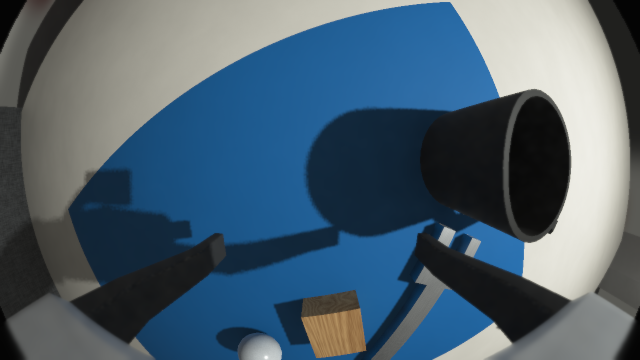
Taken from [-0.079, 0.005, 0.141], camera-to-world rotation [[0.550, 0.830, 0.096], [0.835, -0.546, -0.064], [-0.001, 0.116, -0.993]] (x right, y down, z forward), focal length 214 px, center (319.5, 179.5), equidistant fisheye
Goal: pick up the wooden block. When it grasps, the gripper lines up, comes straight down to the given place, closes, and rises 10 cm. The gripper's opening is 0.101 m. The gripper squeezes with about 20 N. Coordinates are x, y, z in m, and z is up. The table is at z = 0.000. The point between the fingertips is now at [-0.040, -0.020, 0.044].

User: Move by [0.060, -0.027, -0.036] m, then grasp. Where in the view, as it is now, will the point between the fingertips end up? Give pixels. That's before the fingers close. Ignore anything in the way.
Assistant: [333, 303]

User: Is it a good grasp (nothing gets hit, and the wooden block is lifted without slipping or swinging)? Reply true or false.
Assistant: true

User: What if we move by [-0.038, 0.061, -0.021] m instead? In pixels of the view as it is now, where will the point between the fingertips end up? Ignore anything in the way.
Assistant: [374, 121]
